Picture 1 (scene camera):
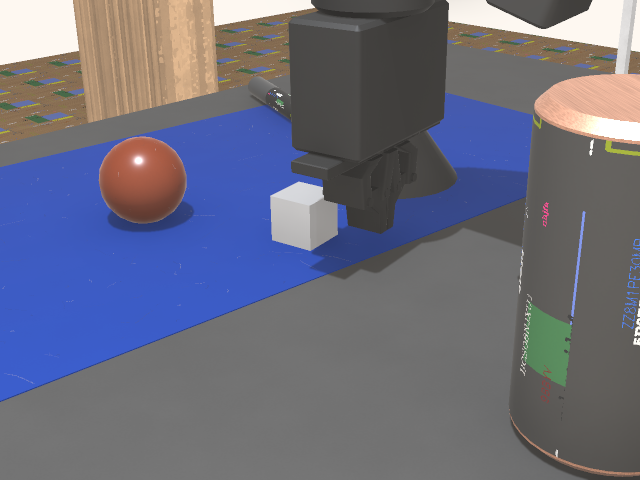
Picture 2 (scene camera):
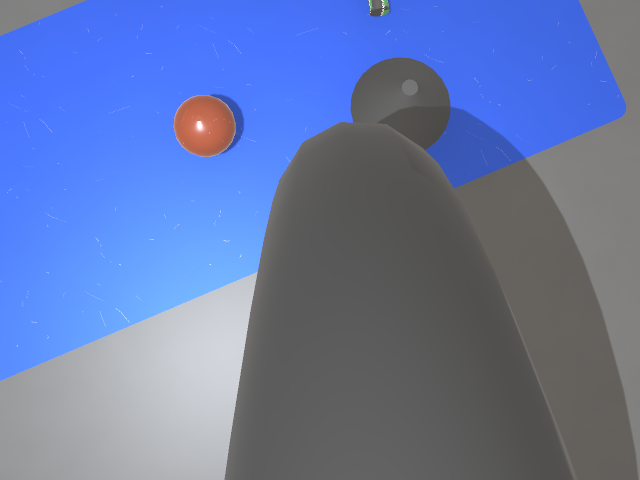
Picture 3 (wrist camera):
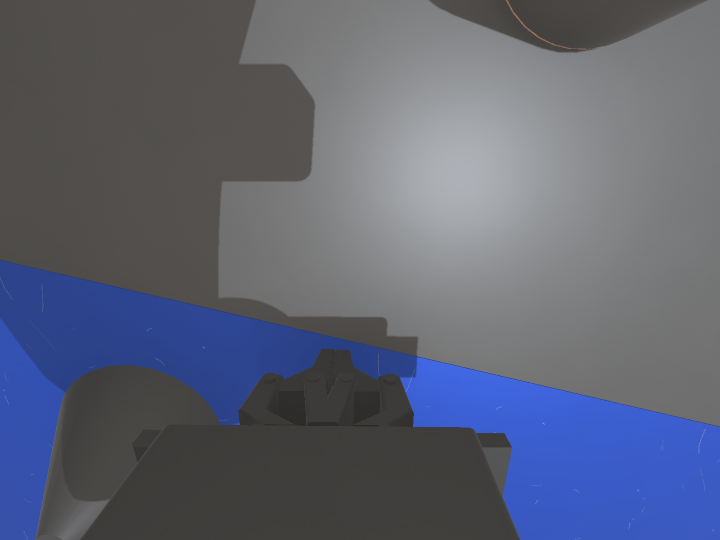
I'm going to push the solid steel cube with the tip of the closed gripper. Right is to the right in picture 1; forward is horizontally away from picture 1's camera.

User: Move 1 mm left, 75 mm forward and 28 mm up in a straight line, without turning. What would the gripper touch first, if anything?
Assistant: Nothing
